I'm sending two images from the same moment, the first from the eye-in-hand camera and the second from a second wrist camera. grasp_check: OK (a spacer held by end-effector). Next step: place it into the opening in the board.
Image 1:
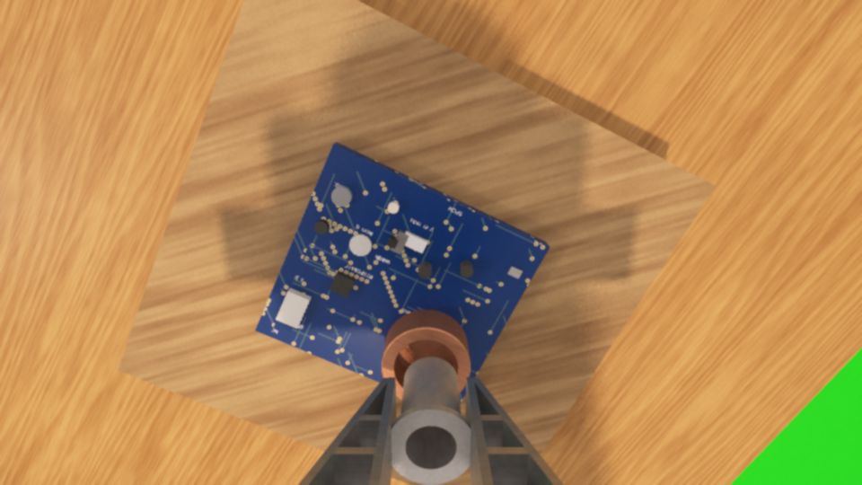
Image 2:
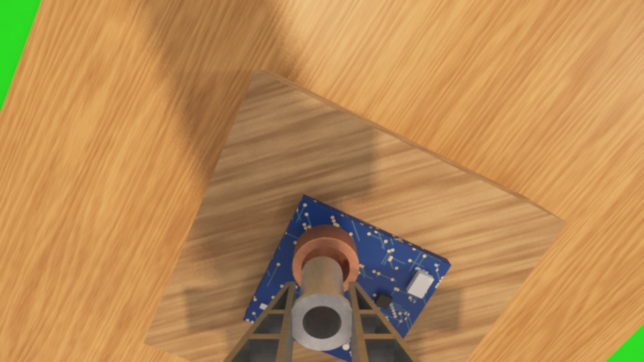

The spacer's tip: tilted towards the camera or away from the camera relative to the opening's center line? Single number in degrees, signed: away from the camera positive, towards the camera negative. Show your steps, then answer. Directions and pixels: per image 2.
Tip at [322, 274]
20 mm back along its center line: [322, 305]
If it were straight, that would be at [322, 305]
The difference has a component of 0.0 px away from the camera
At about 2.51 px/mm, that's 0.0 / 2.51 = 0.0 mm
Its back end leans asin(0.0 / 20) = 0° that way
So: 0

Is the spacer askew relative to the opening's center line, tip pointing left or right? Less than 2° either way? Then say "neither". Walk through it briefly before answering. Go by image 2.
Tip at [322, 274]
20 mm back along its center line: [322, 305]
If it were straight, that would be at [322, 305]
The difference has a component of 0.0 px left
At about 2.91 px/mm, that's 0.0 / 2.91 = 0.0 mm
Its back end leans asin(0.0 / 20) = 0° that way
So: neither

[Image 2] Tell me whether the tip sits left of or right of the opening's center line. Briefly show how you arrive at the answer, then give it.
Tip at [322, 274], opening at [325, 268]
Gap along the axis ≈ 5.7 mm
Pushed straight in, it lands at [322, 267]
Its miss has a component of 3.7 px left
Scale that way ≈ 2.43 px/mm
Offset = 3.7 / 2.43 = 1.5 mm
So: Left
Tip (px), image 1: [430, 380]
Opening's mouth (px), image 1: [426, 368]
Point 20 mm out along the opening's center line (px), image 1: [425, 407]
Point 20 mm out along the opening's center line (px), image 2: [326, 297]
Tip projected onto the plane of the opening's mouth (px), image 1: [430, 370]

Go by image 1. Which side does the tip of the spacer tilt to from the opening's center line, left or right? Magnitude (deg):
0°
